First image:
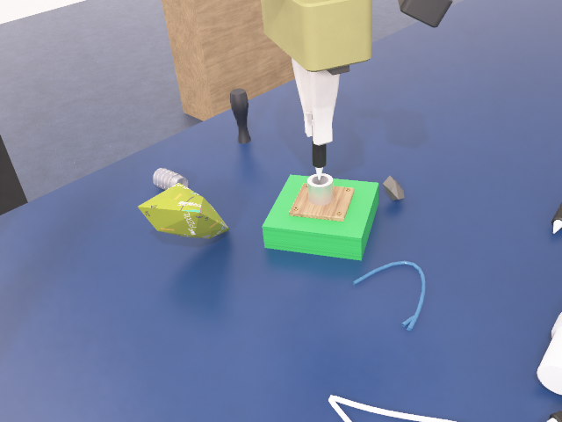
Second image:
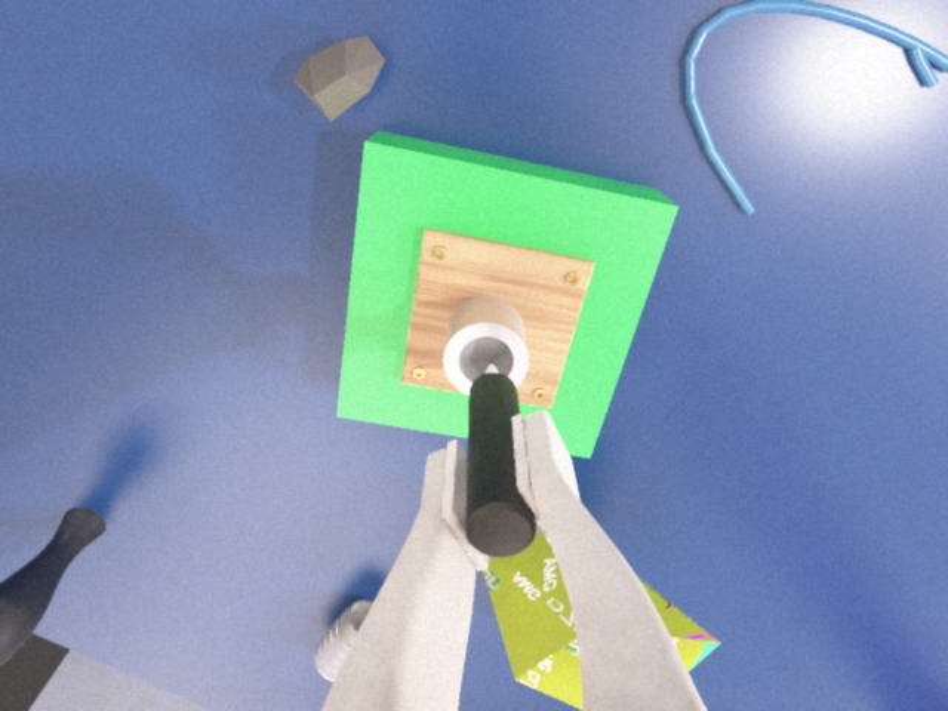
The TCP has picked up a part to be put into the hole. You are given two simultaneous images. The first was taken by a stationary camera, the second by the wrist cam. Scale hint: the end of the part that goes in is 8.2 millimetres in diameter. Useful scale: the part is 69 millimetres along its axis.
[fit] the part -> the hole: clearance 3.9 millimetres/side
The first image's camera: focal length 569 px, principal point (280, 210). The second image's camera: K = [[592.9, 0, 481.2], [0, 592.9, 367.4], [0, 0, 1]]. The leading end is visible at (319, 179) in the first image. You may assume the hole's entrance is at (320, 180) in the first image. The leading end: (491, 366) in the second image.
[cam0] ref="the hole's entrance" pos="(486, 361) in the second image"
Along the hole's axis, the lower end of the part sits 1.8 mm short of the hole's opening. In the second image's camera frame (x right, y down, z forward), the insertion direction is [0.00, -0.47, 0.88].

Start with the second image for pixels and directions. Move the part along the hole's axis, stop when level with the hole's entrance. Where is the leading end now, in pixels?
(491, 363)
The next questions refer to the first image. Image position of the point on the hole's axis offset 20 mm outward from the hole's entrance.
(319, 161)
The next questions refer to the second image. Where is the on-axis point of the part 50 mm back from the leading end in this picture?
(497, 471)
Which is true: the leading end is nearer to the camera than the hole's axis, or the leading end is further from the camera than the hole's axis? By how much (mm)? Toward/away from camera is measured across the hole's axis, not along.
Further, 0.6 mm
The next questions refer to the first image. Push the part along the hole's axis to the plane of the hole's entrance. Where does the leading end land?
(319, 180)
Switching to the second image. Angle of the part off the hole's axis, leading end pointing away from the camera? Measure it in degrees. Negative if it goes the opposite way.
3
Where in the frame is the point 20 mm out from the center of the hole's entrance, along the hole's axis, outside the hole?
(486, 398)
